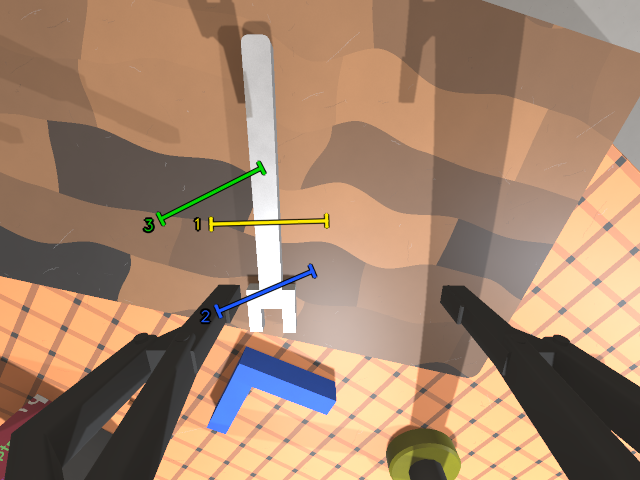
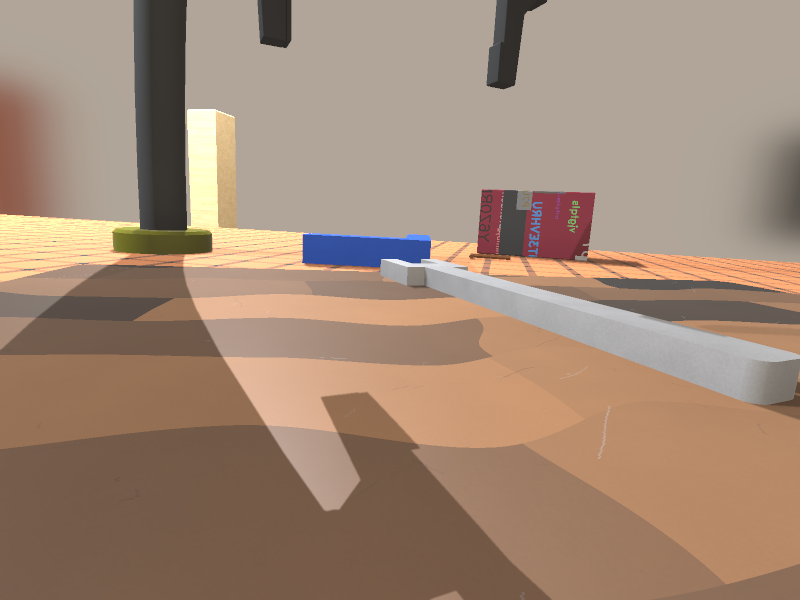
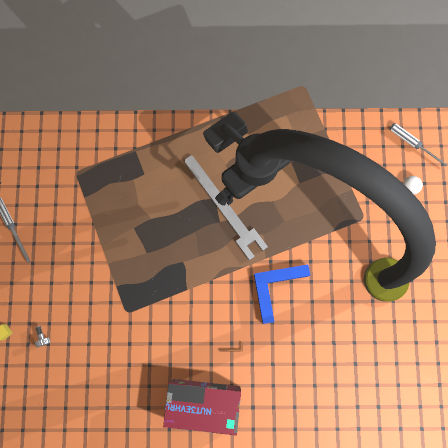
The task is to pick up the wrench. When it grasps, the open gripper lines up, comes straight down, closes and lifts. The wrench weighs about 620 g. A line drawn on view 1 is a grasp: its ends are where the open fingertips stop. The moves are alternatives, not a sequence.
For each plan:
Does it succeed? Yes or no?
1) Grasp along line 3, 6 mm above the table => No
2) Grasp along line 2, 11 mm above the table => No
